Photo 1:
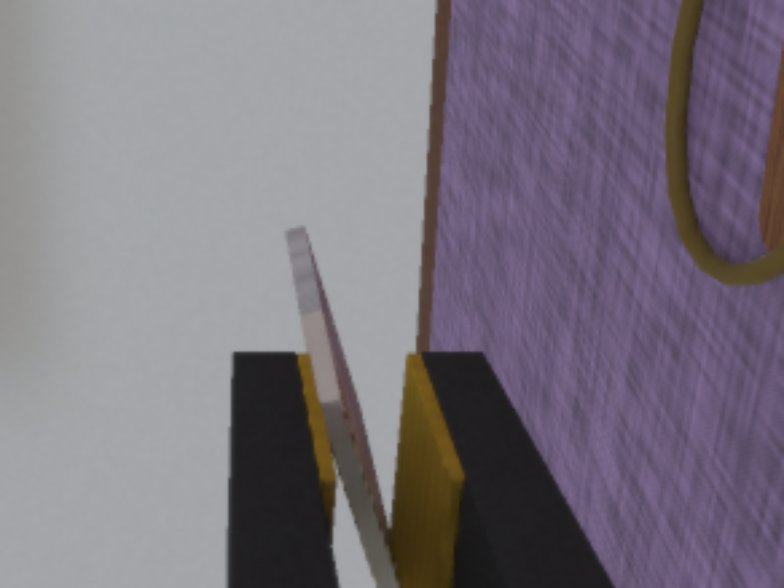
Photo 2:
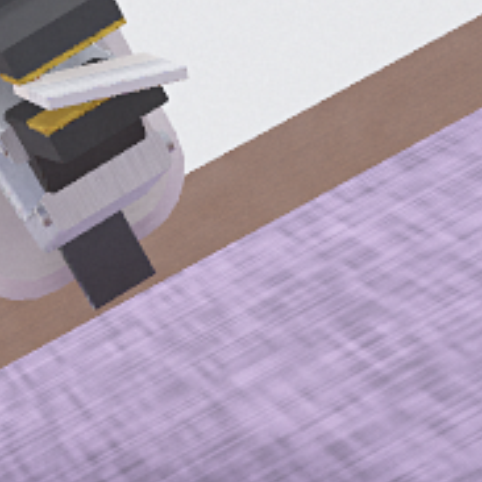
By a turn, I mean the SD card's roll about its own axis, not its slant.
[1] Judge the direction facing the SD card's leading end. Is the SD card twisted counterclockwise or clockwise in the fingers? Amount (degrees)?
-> clockwise, 18°
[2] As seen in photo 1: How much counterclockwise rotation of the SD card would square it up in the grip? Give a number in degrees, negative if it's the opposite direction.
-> -18
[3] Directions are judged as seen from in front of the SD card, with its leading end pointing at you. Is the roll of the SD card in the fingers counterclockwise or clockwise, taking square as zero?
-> clockwise
